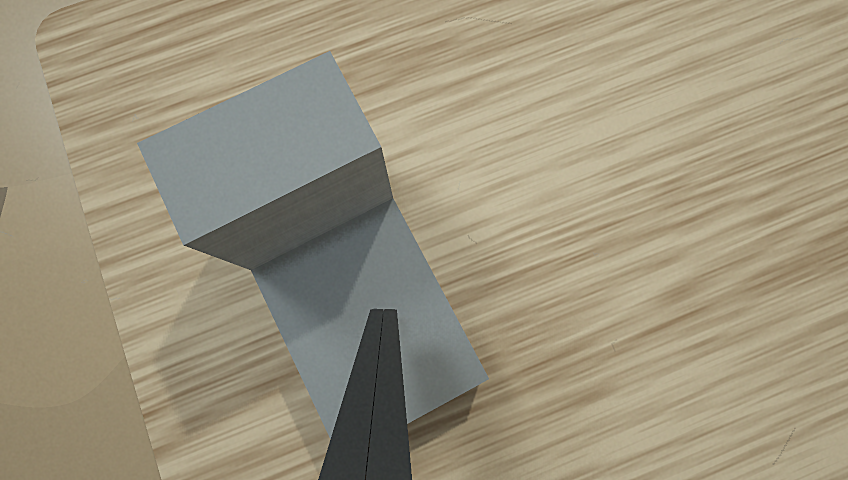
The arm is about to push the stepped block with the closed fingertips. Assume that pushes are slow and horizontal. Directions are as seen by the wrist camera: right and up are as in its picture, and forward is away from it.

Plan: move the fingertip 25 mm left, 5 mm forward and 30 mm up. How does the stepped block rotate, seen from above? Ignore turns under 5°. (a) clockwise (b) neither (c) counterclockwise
b

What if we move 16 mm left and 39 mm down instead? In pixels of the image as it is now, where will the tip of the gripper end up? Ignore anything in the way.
(319, 474)
